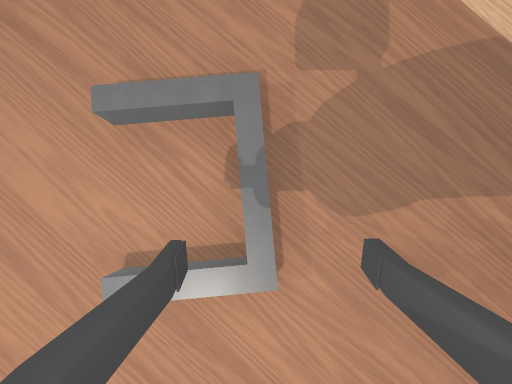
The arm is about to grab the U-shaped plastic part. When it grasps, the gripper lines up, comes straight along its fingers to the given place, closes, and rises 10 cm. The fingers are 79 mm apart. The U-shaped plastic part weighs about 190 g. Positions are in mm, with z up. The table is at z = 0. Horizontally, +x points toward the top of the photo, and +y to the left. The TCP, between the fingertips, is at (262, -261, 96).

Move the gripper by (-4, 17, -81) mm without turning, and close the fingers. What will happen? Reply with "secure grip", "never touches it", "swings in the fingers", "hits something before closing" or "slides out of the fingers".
secure grip
